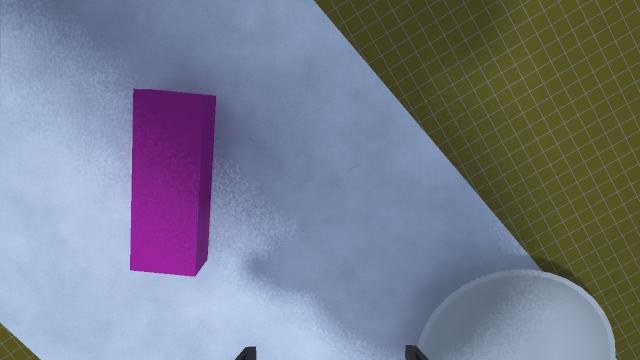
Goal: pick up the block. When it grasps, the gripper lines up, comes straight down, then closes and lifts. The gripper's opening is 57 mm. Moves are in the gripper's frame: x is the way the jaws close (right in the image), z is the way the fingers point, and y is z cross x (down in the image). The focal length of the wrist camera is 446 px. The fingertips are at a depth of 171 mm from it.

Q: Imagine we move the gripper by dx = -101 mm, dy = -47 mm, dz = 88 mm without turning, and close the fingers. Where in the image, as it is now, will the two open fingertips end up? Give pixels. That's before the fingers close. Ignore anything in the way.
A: (96, 188) and (197, 187)

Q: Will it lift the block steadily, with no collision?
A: No.

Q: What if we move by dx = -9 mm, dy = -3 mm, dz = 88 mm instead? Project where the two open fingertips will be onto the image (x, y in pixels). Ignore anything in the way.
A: (264, 261) and (363, 260)

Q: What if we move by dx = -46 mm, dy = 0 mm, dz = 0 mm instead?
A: (137, 353) and (285, 352)

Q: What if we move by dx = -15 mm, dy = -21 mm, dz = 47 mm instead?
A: (238, 257) and (357, 255)

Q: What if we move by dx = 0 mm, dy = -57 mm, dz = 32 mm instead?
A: (261, 189) and (394, 187)

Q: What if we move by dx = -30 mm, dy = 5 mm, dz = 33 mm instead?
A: (203, 321) and (327, 320)

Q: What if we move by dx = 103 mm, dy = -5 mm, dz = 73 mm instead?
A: (467, 265) and (574, 264)

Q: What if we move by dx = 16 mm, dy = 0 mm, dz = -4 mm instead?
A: (296, 358) and (449, 356)
